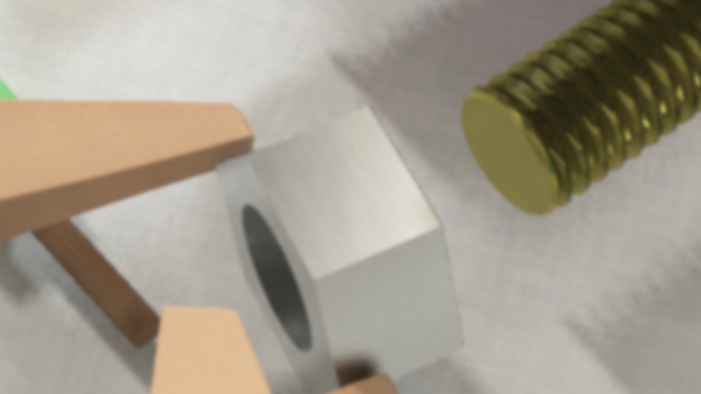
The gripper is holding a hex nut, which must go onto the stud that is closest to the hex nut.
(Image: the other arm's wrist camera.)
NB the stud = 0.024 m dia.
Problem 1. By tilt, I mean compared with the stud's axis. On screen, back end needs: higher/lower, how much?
Lower, 10°
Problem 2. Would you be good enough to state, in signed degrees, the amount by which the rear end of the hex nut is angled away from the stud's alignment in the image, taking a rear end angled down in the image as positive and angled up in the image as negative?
-10°
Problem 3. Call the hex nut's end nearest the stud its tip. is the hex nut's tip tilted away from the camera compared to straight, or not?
no
